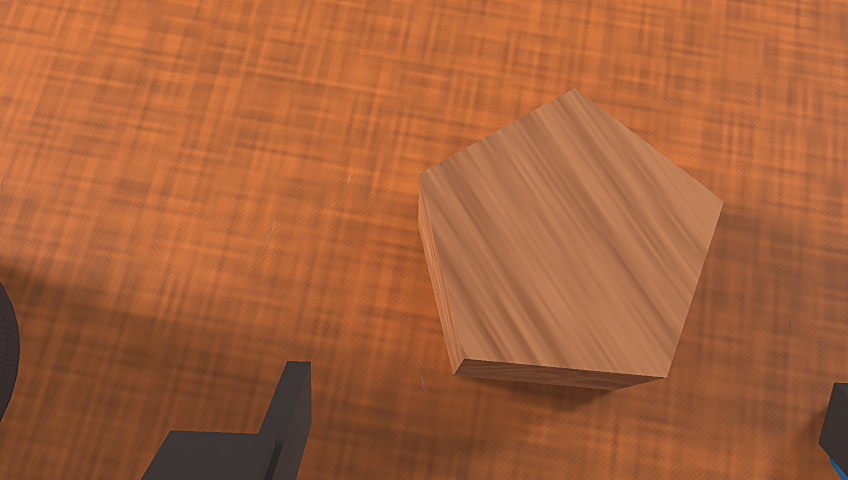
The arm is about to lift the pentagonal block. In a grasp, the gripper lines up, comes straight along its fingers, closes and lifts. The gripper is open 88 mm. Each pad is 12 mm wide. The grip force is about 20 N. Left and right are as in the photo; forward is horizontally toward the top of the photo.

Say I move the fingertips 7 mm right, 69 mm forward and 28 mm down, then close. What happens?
The fingers miss it, and close on air.

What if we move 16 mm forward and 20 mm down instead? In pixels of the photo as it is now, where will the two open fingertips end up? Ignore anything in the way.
(328, 318) and (756, 335)

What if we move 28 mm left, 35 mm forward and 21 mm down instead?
(202, 230) and (614, 247)

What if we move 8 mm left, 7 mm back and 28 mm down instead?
(291, 435) and (716, 451)

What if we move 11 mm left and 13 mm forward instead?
(254, 318) and (753, 338)

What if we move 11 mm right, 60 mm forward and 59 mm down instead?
(391, 184) and (708, 197)

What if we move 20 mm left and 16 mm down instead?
(219, 397) and (674, 415)
